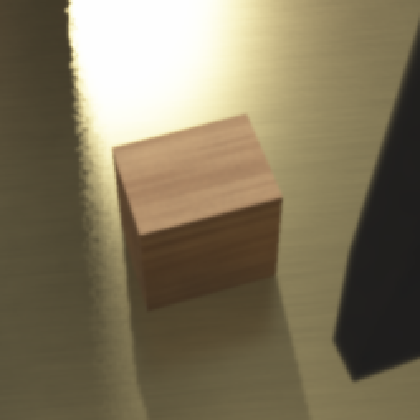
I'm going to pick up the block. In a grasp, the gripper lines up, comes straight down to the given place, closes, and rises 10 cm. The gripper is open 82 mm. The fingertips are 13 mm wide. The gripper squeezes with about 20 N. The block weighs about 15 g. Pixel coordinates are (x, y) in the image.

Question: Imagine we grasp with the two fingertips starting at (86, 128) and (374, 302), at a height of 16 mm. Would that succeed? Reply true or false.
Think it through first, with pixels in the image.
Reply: Way in: clear.
The fingers overlap it by 16 mm from their tips.
Width at the pads: 29 mm
Once gripped, the pads press on it about 5° from head-on.
Weight: about 15 g
Center of mass: (196, 213), 5 mm horizontally from the middle of where it's gripped
The pads can hold that.
Answer: true
